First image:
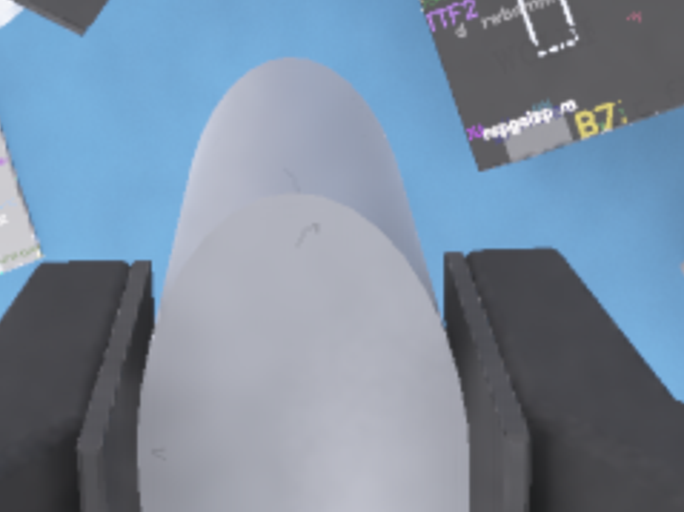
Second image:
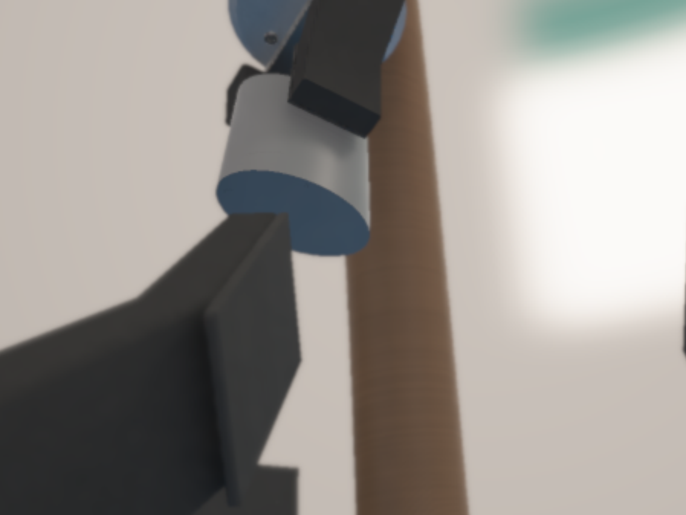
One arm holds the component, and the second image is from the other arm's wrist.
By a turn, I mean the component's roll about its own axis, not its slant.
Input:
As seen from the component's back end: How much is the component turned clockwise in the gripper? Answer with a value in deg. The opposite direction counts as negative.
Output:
-1.0
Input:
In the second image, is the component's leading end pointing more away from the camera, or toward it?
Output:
toward
